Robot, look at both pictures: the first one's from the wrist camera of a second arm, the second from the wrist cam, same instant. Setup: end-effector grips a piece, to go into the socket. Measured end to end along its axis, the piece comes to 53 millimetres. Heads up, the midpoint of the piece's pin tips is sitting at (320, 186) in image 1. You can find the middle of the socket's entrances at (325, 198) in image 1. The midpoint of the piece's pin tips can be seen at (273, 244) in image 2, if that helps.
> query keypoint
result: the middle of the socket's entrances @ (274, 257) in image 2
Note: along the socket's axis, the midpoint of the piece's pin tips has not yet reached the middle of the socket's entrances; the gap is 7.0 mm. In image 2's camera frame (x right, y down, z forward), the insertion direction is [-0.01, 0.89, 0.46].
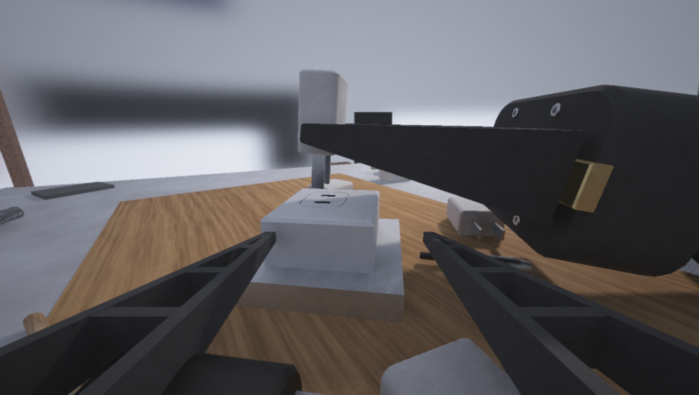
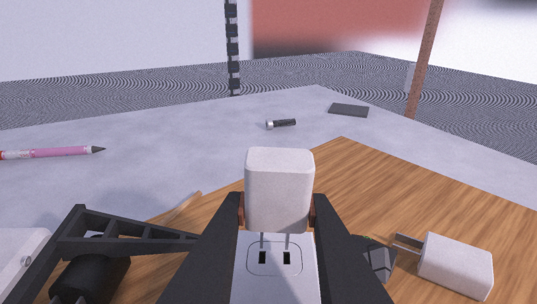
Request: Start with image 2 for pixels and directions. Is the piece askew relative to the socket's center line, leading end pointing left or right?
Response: Left

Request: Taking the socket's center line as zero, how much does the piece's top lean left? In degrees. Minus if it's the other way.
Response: -2

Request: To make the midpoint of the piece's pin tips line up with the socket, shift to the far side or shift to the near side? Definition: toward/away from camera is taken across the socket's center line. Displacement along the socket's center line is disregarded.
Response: Near side

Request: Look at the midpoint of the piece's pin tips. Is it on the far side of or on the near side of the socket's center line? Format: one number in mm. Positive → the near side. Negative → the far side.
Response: -2.0
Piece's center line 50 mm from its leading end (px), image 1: (325, 83)
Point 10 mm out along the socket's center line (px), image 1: (324, 180)
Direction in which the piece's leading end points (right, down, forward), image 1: [-0.07, 0.96, 0.26]
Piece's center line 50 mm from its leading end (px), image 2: (279, 164)
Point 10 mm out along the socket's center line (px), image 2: (274, 243)
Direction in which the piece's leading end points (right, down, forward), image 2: [-0.04, 0.85, 0.53]
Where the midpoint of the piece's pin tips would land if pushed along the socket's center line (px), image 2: (273, 254)
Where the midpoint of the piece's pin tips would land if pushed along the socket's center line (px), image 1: (321, 198)
